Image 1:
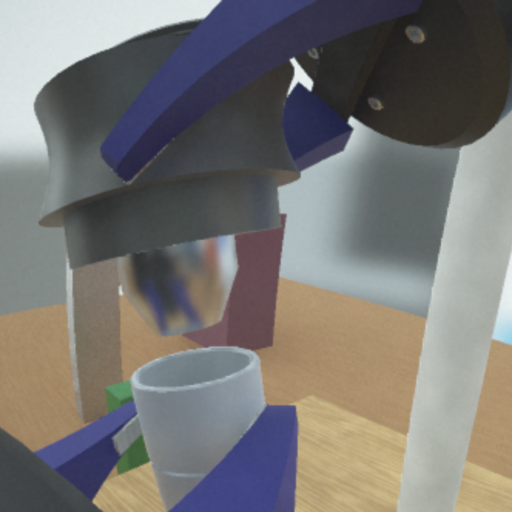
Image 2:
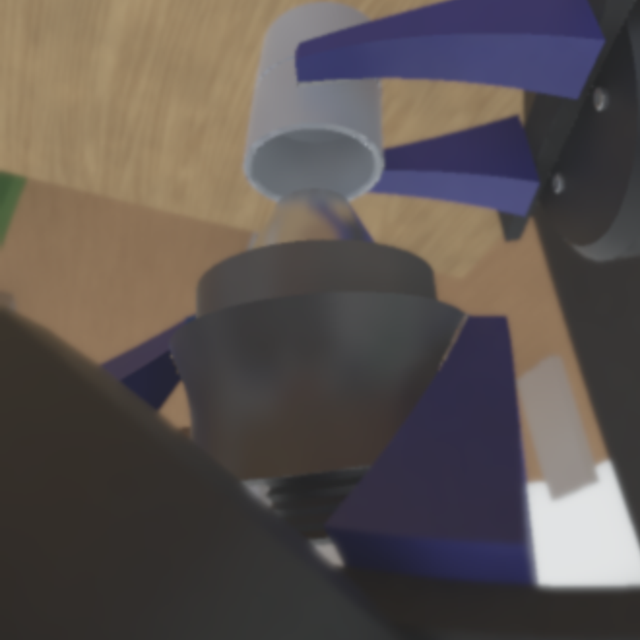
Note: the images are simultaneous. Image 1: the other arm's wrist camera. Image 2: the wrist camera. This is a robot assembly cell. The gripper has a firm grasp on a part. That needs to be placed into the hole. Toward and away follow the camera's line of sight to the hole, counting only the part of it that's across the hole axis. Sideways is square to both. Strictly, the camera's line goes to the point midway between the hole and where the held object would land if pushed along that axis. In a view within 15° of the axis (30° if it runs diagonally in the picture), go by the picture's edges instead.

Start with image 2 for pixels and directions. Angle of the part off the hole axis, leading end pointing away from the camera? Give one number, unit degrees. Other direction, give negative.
-4
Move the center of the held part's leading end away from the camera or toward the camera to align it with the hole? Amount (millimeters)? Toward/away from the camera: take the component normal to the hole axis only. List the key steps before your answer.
Image 2: leading end at (312,207), hole at (313,170)
Image 1: leading end at (188,326), hole at (194,365)
Let g be the gap along the axis, d the offset away from image 2's camera, and s the offset to the right in image 2
s ≈ 0.0 mm
In image 2 it looks 7.5 mm out along the axis: 0.82 g + 0.57 d = 7.5
In image 1 it looks 0.0 mm across the axis (right is positive): -0.78 d - 0.62 s = 0.0
Solving: g = 9.1 mm, d = 0.0 mm
=> 0.0 mm
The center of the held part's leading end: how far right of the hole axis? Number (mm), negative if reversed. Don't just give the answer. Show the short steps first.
Leading end at (312,207), hole at (313,170)
Gap along the axis ≈ 9.1 mm
Pushed straight in, it lands at (313,170)
Its miss has a component of 0.1 px right
Scale that way ≈ 4.54 px/mm
Offset = 0.1 / 4.54 = 0.0 mm
=> 0.0
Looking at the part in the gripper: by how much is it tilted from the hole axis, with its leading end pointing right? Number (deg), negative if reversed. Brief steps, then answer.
Leading end at (312,207)
50 mm back along its center line: (336,461)
If it were straight, that would be at (328,460)
The difference has a component of 7.6 px right
At about 5.46 px/mm, that's 7.6 / 5.46 = 1.4 mm
Its tail end leans asin(1.4 / 50) = 2° that way, so its leading end points left
=> -2
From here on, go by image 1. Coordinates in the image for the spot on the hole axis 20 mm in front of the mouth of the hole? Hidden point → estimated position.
(183,276)
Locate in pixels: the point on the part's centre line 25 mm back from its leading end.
(171,213)
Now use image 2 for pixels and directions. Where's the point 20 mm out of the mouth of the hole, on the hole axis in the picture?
(312,255)
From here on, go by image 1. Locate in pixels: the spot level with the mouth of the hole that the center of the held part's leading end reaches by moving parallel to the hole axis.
(193,365)
